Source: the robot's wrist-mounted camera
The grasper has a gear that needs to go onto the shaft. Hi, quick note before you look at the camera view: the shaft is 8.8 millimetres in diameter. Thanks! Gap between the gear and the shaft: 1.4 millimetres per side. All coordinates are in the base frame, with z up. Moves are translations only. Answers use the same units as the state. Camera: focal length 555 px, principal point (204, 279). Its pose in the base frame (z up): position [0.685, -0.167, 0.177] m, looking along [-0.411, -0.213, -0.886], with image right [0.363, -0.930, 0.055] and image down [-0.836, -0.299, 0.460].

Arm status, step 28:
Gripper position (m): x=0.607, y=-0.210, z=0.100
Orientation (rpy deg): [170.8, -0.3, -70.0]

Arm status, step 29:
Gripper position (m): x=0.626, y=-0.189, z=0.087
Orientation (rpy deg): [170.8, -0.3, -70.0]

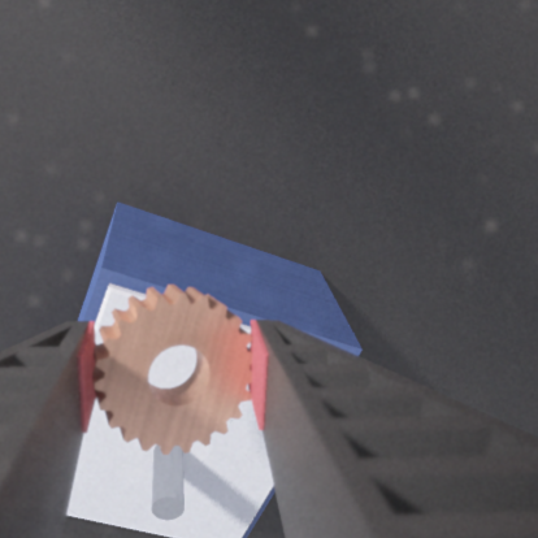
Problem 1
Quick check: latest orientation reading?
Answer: [170.8, -0.3, -70.0]
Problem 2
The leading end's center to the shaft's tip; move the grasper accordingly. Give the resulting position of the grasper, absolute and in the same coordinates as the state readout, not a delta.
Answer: x=0.573, y=-0.208, z=0.075
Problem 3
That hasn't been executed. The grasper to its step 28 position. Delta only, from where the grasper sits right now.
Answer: x=-0.019, y=-0.021, z=0.013
